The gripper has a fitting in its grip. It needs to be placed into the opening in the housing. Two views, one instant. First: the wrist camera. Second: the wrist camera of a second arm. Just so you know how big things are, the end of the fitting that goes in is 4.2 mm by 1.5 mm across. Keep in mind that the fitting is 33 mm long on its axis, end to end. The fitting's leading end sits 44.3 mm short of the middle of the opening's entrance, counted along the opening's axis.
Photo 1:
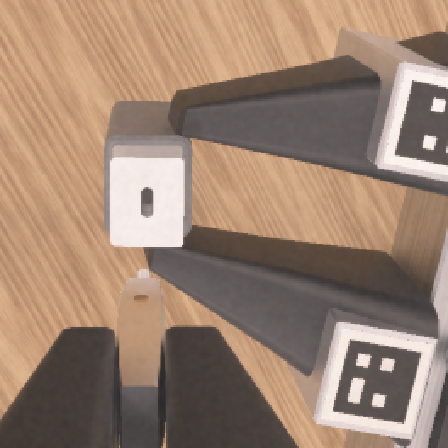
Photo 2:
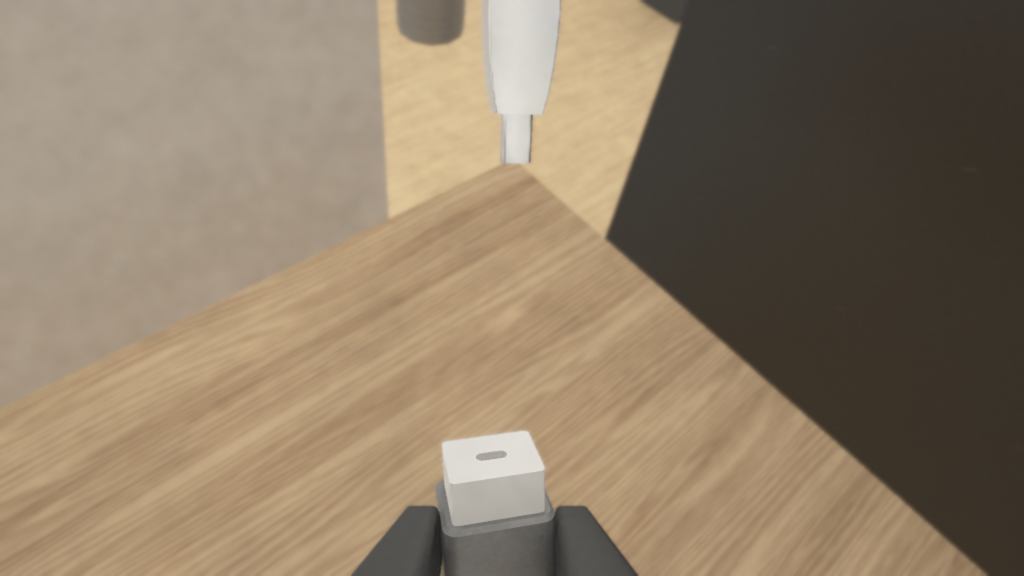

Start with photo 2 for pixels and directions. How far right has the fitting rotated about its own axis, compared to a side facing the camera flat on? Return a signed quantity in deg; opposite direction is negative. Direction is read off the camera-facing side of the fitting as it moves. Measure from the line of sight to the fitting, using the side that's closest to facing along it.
14

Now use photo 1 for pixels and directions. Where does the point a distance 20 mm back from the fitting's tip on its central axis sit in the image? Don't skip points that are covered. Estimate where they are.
x=142, y=357

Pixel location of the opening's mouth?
x=147, y=202

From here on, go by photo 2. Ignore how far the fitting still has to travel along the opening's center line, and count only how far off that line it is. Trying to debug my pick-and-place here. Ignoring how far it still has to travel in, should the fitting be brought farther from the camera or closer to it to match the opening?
Closer

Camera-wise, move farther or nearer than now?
Nearer

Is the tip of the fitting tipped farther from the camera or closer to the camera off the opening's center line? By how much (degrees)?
0°

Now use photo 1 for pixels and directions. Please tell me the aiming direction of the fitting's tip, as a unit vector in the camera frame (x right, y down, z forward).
[0.03, -0.03, 1.00]

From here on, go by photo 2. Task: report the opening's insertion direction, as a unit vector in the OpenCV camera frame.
[0.03, 0.95, 0.32]

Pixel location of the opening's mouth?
x=491, y=455

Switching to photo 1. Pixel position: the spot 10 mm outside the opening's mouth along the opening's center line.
x=146, y=224

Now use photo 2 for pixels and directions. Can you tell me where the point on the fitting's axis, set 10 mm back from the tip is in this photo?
x=518, y=83

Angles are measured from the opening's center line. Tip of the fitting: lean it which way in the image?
Right

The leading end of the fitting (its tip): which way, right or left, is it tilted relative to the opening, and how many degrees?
Left, 4°

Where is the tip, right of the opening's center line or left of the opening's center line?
right

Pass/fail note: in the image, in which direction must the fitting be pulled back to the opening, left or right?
Left

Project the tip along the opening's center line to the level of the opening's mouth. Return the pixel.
x=521, y=452

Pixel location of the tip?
x=515, y=162

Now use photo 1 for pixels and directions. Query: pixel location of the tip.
x=144, y=286

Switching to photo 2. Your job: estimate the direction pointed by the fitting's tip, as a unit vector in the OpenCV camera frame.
[-0.04, 0.95, 0.31]

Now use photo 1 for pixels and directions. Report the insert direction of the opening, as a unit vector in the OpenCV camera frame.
[0.04, -0.09, 1.00]

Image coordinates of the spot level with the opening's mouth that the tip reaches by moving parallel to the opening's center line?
x=148, y=172

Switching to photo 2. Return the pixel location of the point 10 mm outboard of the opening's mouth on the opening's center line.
x=489, y=397

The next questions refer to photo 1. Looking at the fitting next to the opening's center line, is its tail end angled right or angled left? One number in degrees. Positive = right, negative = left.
0
